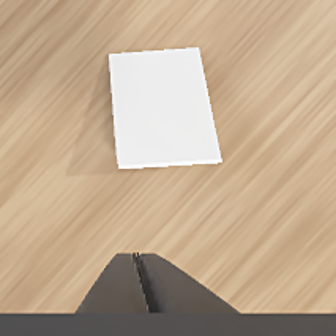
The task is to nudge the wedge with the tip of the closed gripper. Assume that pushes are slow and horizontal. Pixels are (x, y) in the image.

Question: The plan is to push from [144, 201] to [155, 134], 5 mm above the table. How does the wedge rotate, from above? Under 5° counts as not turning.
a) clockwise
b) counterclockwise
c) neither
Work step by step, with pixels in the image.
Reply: In the image, it goes mostly up.
The center of mass is at [160, 118].
The push's line passes through the center of mass.
Pushing up, through the center of mass, slides it with almost no turn.
Answer: c
